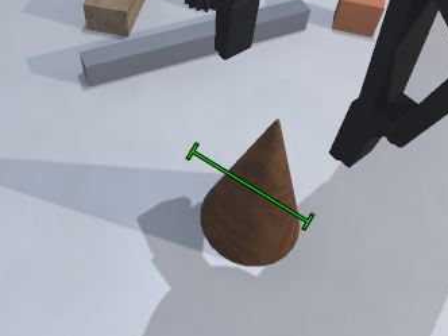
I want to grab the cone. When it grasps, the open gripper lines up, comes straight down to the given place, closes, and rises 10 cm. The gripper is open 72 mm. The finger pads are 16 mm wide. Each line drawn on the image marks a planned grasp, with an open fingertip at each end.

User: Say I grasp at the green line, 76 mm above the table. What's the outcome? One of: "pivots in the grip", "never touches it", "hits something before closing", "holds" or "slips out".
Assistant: never touches it
